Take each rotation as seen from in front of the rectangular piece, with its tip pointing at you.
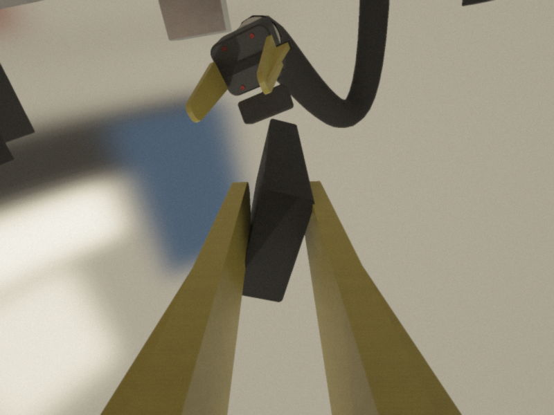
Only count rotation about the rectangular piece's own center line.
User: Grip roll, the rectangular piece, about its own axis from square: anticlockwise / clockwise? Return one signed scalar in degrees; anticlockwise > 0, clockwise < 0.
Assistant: +14
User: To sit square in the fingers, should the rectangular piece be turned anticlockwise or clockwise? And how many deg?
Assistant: clockwise, 14 deg
